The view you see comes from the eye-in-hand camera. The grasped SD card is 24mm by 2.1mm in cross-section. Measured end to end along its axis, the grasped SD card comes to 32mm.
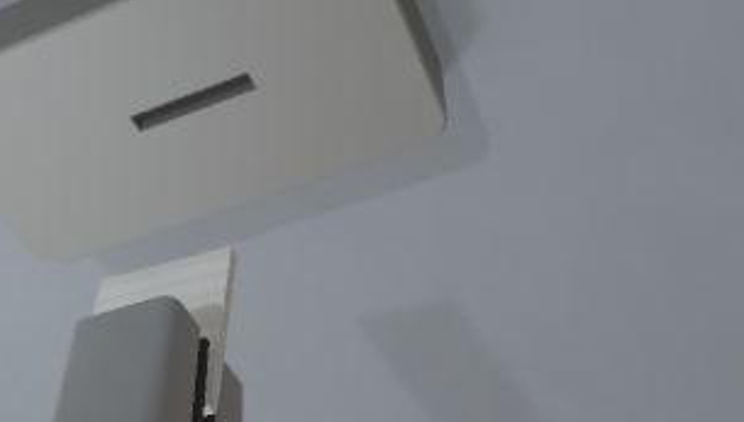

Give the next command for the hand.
Roll the grasped SD card 2 deg counterclockwise, as seen from its tail end. Then guide it straight in.
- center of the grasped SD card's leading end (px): (168, 267)
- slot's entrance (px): (192, 102)
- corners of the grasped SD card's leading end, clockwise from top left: (101, 279), (231, 245), (237, 254), (108, 288)
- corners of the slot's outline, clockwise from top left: (129, 117), (247, 72), (257, 88), (140, 131)
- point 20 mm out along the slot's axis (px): (182, 171)
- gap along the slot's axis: 44.7 mm
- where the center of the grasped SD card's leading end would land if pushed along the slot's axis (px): (193, 100)
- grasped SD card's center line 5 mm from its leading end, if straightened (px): (164, 289)
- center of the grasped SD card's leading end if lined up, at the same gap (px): (167, 269)
